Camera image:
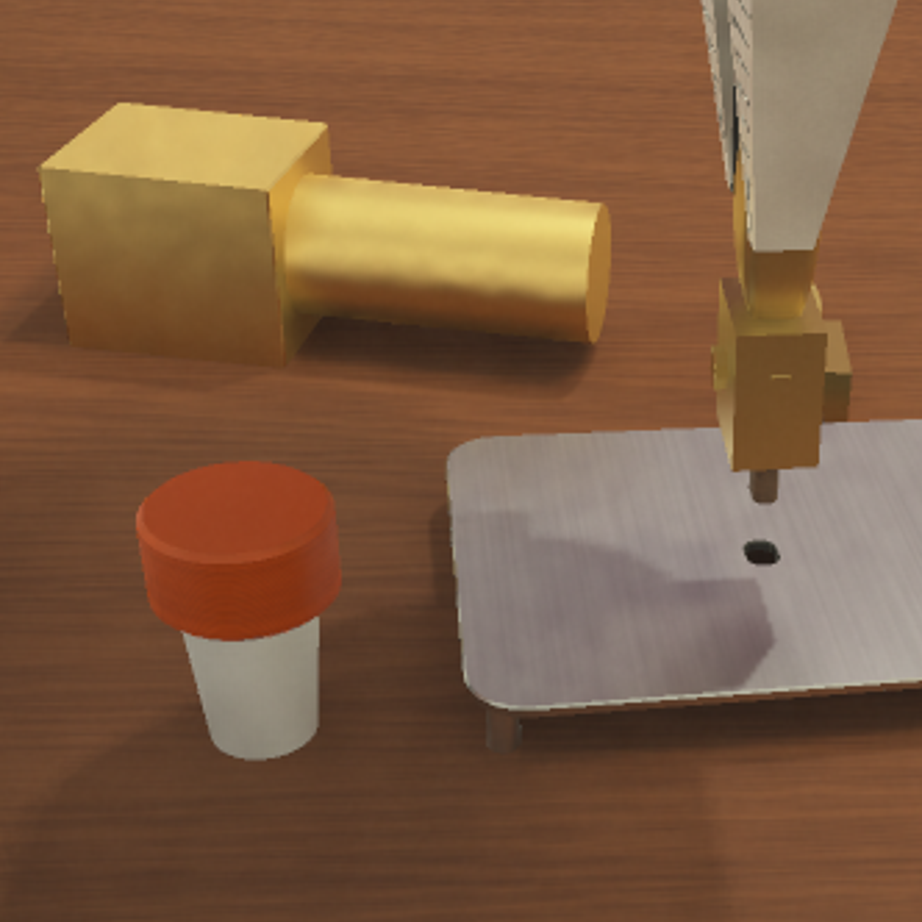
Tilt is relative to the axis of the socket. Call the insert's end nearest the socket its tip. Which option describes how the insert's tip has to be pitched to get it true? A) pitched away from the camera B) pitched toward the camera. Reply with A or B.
B

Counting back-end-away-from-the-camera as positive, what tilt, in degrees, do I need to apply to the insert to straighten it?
4 degrees

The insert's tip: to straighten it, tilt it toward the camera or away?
Toward, by 4°.

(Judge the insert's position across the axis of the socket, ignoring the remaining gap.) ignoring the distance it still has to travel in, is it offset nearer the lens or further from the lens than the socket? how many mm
nearer the lens, 6.3 mm
